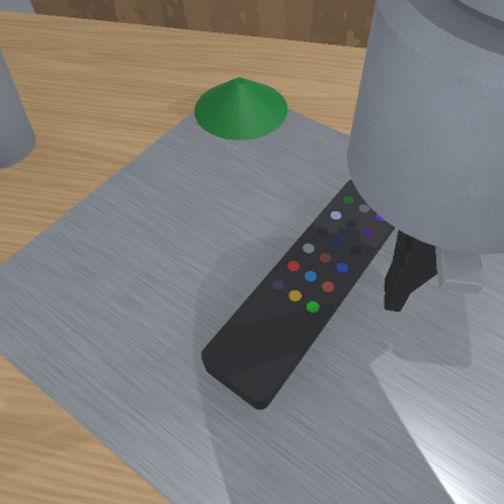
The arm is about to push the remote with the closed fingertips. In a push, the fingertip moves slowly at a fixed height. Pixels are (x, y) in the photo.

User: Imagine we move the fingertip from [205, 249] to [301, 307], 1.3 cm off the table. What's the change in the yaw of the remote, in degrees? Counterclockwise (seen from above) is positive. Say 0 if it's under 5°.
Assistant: 22
